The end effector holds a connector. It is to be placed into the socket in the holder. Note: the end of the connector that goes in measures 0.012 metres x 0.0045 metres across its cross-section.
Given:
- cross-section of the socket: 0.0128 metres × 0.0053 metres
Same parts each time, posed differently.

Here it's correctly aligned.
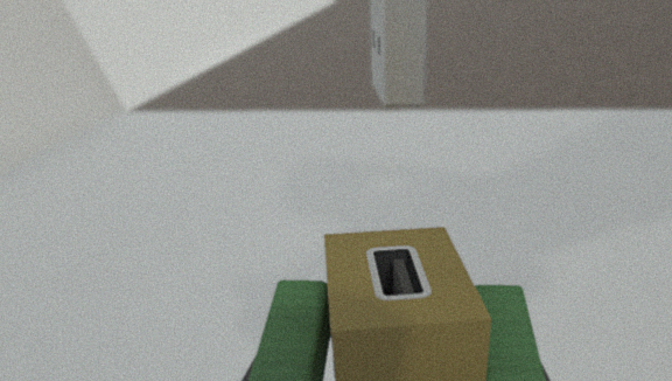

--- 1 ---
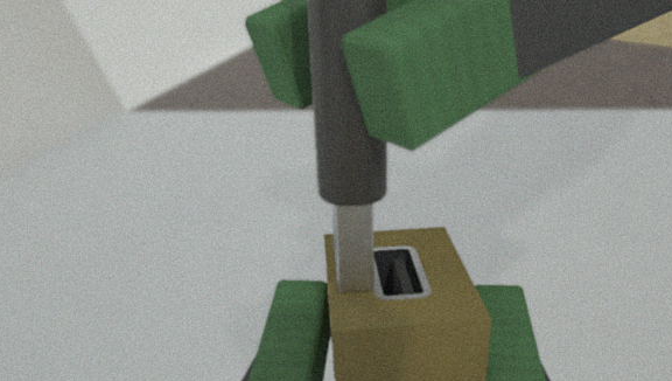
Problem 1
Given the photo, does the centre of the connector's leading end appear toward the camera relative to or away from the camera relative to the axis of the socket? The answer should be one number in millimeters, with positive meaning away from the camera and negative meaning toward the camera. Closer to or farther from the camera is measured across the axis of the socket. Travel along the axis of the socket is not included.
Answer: -0.2
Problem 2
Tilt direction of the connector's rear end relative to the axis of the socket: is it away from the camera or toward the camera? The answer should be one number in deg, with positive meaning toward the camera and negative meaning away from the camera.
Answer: -1.2
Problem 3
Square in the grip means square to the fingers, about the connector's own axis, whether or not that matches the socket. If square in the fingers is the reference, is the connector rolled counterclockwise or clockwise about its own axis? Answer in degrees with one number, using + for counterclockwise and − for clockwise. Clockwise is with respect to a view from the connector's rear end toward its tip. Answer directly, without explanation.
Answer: -29.0
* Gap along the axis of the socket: 0.3 mm

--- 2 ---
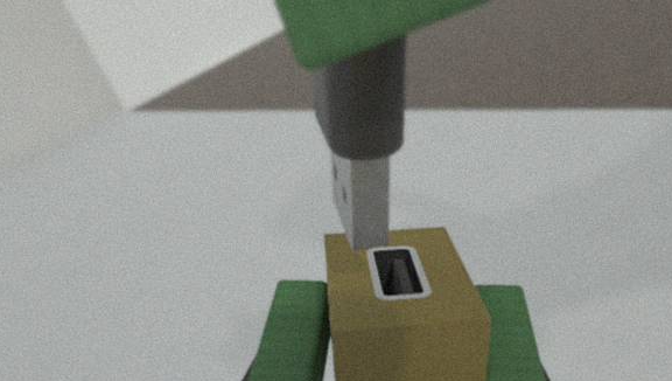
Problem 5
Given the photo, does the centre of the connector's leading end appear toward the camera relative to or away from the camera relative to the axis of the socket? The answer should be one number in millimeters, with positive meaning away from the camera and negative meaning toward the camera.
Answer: -2.6
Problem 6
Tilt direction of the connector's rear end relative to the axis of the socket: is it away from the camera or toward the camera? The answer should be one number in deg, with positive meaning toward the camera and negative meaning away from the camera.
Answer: 8.9
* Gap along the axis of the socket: 8.5 mm

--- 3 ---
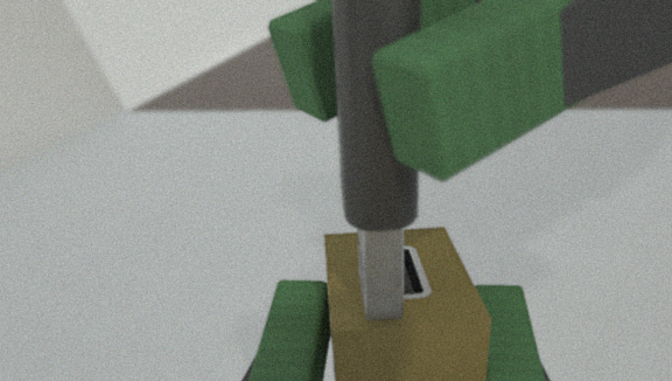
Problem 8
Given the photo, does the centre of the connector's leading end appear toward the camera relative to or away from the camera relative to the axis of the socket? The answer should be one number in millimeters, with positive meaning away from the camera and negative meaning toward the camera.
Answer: -6.4
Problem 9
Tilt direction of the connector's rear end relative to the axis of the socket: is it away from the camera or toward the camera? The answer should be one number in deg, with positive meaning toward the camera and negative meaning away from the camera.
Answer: 0.0
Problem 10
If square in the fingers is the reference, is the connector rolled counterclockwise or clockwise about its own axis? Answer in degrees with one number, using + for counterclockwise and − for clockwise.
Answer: -27.3
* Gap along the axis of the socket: 0.1 mm
